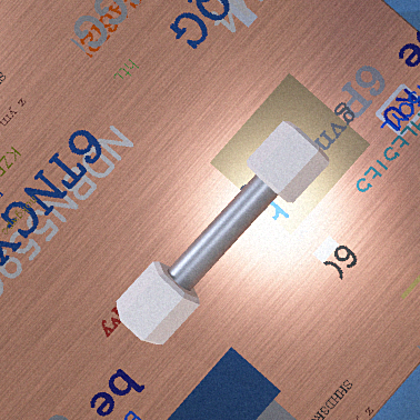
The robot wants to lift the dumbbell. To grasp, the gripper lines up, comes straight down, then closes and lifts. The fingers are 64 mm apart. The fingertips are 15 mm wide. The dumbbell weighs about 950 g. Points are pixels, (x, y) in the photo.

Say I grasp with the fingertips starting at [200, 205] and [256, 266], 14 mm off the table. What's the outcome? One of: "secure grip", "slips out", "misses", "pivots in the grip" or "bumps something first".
secure grip
